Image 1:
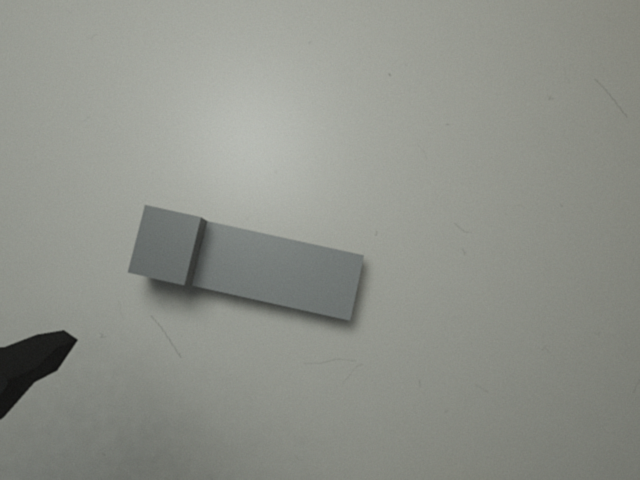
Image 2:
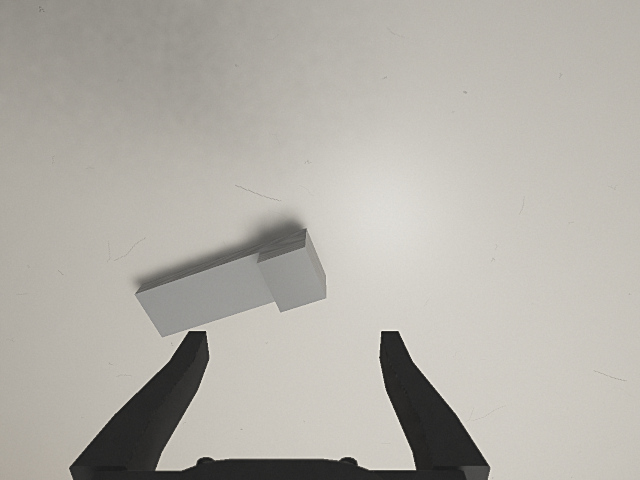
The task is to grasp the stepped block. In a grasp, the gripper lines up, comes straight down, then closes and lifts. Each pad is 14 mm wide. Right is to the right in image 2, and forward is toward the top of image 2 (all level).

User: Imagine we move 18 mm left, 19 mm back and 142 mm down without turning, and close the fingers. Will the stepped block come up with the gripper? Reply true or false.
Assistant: false

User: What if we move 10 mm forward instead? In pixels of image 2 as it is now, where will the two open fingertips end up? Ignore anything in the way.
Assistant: [205, 323] and [381, 323]

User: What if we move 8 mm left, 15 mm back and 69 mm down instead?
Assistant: [227, 288] and [348, 288]
